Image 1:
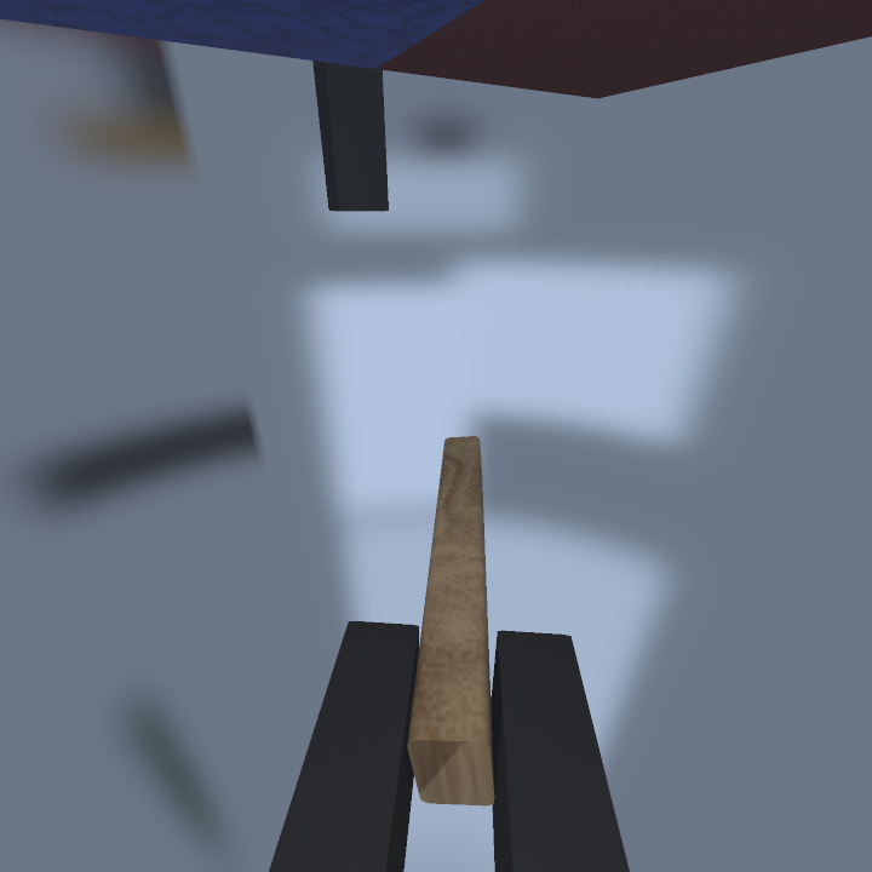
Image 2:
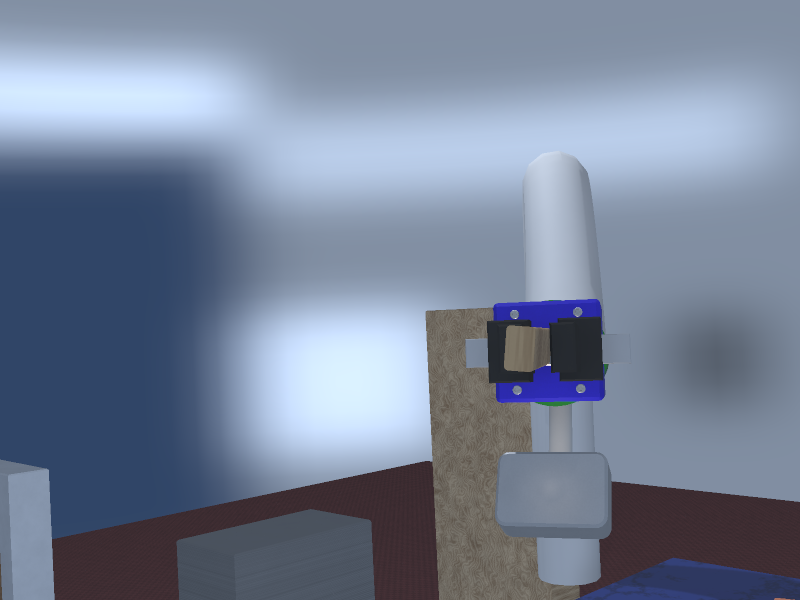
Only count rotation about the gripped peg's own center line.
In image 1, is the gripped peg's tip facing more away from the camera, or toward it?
away
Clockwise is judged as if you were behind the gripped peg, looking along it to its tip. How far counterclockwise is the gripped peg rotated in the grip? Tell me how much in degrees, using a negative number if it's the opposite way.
6
